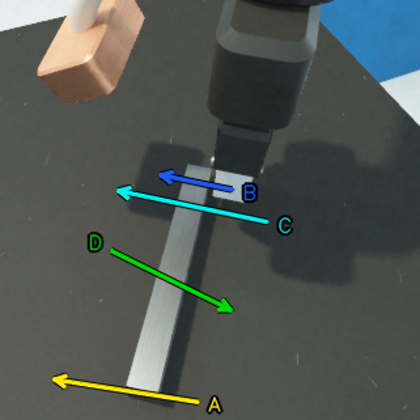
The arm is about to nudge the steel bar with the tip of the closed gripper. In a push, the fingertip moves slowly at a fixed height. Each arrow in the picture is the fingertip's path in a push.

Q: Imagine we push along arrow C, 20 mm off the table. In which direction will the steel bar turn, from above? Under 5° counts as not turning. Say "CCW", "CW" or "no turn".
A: CCW

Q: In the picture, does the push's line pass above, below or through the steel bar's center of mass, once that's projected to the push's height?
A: Above it

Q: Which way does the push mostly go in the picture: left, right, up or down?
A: left
